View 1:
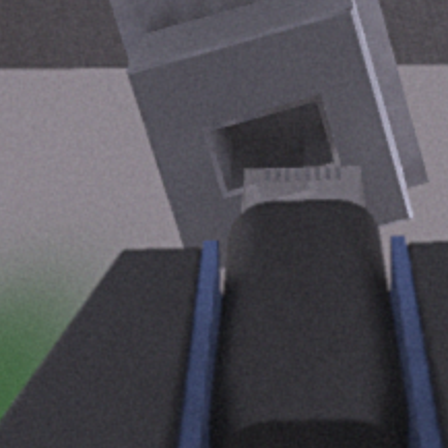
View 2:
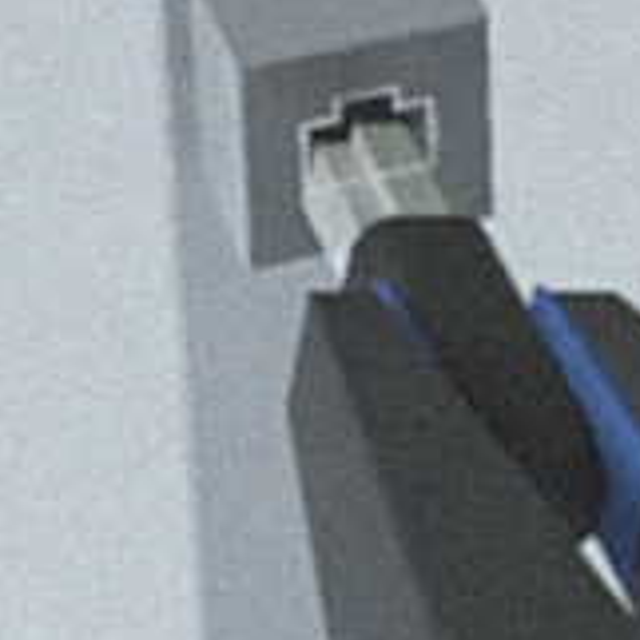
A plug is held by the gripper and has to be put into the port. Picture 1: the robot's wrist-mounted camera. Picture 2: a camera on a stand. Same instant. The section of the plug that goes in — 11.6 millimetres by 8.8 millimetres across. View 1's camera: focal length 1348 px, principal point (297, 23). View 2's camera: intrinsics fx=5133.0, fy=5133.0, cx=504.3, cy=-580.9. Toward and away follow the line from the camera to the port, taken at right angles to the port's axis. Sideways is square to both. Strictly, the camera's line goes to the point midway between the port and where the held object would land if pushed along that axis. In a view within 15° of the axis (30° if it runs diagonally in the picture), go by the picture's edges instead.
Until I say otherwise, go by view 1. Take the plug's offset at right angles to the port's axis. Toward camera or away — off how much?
3 mm away from the camera.
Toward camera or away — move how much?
3 mm toward the camera.
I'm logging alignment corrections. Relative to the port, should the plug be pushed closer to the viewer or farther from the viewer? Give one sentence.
It should be pushed closer to the viewer.
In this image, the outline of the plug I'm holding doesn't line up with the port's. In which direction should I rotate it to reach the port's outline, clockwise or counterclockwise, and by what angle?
Counterclockwise, 15°.
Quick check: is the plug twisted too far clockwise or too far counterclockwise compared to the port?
clockwise
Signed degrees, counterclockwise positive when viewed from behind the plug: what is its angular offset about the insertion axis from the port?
-15
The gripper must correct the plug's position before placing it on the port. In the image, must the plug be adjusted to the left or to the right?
To the left
